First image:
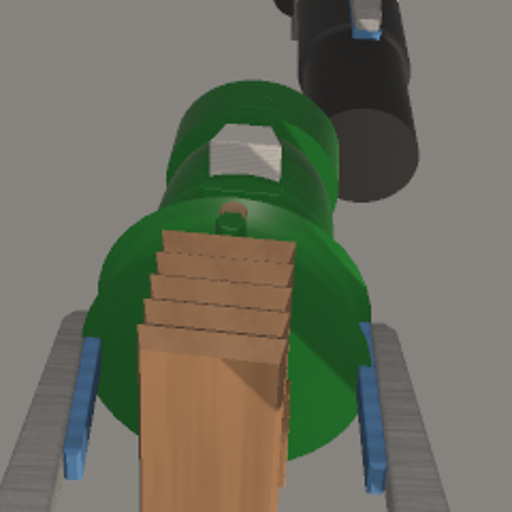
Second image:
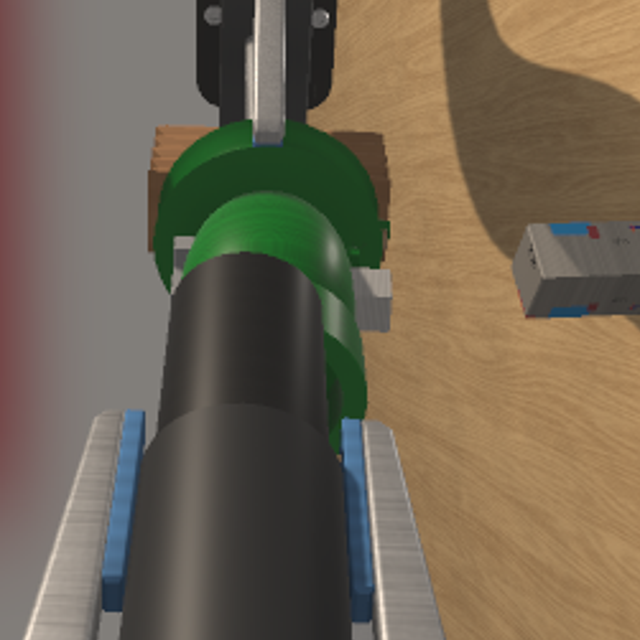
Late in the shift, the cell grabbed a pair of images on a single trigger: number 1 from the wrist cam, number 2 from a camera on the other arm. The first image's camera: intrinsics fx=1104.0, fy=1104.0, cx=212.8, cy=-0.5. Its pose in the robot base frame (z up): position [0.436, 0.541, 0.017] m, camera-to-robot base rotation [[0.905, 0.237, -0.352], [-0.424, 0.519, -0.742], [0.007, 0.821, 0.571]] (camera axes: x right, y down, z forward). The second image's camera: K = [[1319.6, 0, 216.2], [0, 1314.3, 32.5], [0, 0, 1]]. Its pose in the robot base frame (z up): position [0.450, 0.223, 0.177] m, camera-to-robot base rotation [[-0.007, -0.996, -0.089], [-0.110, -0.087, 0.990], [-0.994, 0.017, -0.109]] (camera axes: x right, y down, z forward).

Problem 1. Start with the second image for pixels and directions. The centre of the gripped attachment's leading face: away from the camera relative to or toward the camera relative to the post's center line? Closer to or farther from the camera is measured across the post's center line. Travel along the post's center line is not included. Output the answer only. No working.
Away
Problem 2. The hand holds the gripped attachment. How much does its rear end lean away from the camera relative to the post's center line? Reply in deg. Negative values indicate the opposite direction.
3
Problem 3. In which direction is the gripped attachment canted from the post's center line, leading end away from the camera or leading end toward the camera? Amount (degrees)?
Toward, 3°
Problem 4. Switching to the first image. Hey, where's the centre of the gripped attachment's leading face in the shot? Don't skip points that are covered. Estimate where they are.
[257, 149]
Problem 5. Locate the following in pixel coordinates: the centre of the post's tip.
[362, 156]
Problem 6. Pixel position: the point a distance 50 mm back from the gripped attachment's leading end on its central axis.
[225, 355]
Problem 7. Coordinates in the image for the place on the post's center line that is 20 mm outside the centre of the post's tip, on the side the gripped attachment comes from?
[368, 225]
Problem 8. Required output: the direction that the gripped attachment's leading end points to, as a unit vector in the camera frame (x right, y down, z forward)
[0.12, -0.44, 0.89]
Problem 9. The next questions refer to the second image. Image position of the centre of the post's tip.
[246, 314]
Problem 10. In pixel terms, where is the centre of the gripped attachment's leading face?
[266, 400]
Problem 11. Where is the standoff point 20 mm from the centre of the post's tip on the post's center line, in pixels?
[249, 229]
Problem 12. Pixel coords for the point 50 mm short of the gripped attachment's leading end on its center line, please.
[267, 220]
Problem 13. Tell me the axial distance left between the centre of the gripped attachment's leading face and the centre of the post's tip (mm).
4.6 mm
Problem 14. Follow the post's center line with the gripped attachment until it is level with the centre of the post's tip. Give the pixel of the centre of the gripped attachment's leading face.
[266, 423]
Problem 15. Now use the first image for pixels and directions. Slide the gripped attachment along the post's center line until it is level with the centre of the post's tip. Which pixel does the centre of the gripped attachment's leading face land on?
[257, 135]
